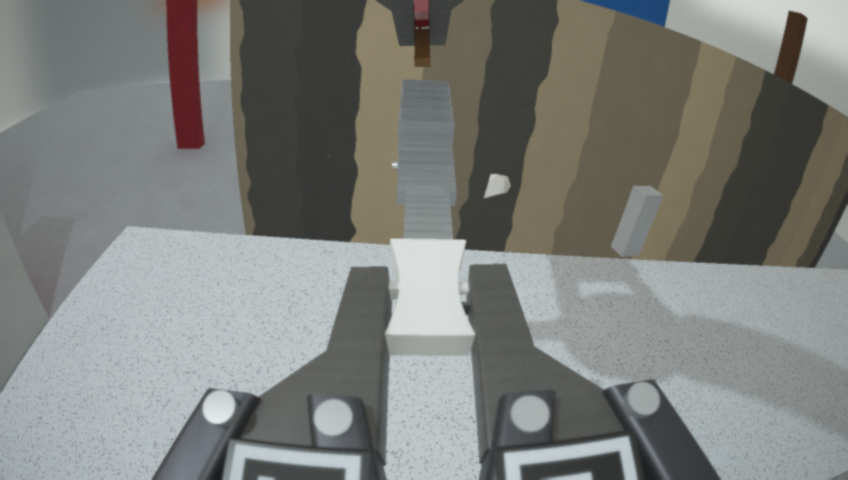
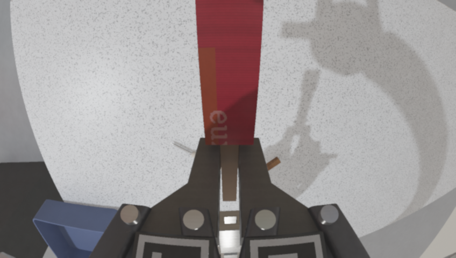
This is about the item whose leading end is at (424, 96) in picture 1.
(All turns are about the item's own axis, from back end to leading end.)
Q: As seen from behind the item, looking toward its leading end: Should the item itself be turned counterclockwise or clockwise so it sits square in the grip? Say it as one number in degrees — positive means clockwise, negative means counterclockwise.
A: -3
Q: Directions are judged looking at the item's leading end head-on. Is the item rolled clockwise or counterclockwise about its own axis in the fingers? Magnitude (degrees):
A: Counterclockwise, 3°
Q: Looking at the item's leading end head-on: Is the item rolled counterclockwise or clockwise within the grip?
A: Counterclockwise
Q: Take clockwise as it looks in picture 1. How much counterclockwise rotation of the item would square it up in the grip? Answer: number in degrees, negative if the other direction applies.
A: 3
